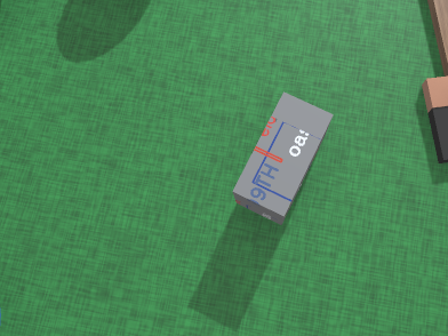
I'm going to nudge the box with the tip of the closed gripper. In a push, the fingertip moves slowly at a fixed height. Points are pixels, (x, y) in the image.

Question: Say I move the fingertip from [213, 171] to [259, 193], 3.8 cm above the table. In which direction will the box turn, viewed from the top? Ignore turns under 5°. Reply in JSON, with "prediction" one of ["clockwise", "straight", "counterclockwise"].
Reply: {"prediction": "counterclockwise"}
